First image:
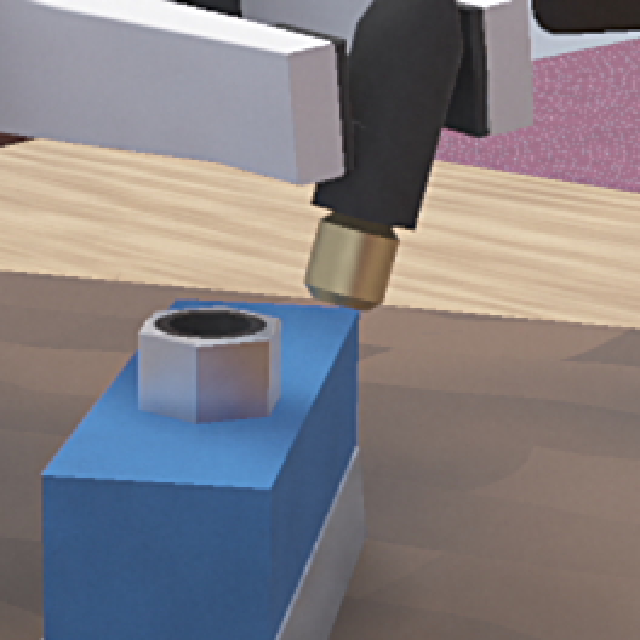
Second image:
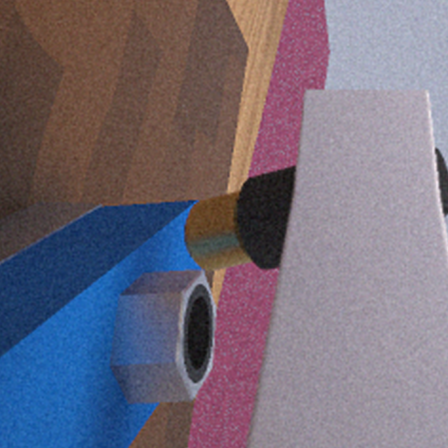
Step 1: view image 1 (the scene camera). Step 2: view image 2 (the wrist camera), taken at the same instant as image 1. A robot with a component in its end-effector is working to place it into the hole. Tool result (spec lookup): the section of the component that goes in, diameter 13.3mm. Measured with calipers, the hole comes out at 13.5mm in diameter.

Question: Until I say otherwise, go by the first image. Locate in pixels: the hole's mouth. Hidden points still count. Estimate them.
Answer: (210, 324)
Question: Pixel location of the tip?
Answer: (340, 304)
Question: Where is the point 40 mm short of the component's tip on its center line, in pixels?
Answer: (405, 53)
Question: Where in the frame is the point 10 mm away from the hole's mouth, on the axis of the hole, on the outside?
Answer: (210, 262)
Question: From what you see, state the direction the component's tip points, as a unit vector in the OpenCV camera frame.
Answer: [-0.24, 0.95, 0.21]
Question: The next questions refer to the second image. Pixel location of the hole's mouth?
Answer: (199, 332)
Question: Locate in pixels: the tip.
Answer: (198, 237)
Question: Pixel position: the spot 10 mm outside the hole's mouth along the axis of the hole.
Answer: (247, 329)
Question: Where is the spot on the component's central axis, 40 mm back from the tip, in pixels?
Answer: (390, 191)
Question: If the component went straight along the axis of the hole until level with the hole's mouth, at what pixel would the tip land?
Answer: (182, 238)
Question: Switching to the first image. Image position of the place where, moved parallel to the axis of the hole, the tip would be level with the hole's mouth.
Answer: (339, 323)
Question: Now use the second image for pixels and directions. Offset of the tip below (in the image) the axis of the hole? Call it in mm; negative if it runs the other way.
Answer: -17.5
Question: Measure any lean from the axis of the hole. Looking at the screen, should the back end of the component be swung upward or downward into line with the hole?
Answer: downward
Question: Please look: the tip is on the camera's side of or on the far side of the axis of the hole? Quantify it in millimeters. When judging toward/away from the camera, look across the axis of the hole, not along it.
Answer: Camera's side, 11.1 mm
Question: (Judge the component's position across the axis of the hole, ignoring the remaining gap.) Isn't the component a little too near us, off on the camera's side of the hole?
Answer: Yes
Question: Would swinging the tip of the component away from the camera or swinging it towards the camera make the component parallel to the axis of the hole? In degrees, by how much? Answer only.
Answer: Towards, 15°
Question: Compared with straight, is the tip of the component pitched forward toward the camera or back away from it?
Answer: The tip is pitched back away from the camera.
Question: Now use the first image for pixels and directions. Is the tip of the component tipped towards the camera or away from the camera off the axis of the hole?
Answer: Towards
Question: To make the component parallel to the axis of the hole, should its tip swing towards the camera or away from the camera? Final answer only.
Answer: Away
